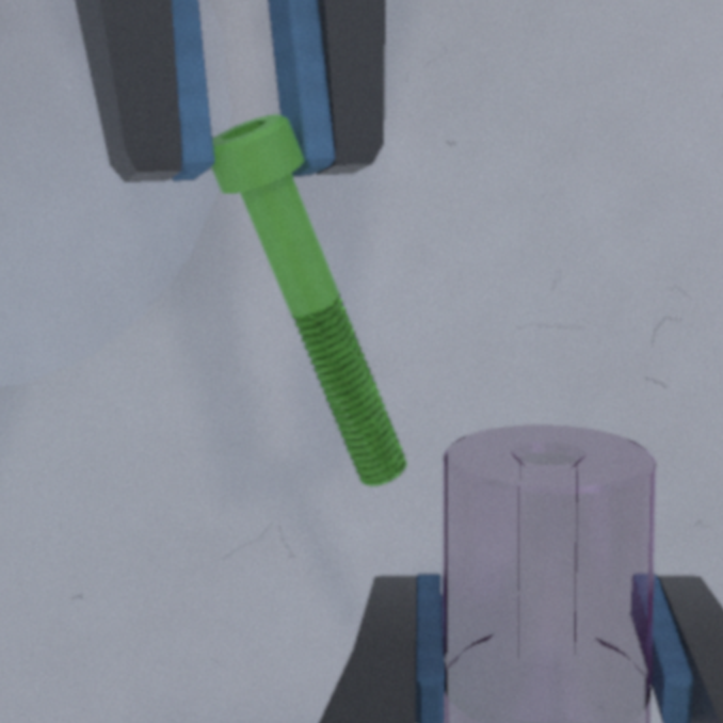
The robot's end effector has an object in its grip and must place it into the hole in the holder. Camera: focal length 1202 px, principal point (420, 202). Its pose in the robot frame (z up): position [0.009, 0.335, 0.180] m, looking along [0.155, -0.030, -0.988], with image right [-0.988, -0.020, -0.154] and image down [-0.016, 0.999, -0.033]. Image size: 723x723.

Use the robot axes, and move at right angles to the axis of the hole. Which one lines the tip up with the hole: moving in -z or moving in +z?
-z
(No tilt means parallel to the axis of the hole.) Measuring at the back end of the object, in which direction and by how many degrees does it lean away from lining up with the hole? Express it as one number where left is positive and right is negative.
+19°
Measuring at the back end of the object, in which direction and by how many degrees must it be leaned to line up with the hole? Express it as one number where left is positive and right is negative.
-19°
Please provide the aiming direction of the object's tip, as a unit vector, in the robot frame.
[-0.30, 0.88, -0.37]
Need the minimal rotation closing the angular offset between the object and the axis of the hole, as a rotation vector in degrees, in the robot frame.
[15, -2, -17]
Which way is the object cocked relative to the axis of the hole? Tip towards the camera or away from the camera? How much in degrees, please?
Away, 13 degrees
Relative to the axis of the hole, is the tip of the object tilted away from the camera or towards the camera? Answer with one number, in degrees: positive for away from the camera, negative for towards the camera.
13
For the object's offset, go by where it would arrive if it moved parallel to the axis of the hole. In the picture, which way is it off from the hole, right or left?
left
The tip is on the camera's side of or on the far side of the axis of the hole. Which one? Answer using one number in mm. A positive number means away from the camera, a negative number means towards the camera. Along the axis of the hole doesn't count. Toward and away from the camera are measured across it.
-8
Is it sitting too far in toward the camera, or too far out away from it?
Too far in toward the camera
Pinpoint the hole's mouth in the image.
(548, 453)
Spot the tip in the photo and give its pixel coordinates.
(384, 472)
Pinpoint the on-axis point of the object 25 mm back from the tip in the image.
(262, 175)
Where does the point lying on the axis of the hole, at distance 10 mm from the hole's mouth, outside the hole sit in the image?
(550, 333)
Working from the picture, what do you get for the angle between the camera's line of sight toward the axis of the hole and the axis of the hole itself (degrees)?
73 degrees
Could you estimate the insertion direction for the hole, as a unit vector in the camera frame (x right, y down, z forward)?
[0.00, 0.99, 0.10]
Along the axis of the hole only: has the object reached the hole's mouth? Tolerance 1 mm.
Yes
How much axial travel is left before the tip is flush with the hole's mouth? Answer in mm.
1 mm
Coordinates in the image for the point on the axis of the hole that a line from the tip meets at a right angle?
(548, 443)
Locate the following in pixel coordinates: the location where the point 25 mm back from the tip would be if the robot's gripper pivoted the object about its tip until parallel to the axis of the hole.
(383, 144)
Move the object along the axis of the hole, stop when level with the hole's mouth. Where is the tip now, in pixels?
(384, 483)
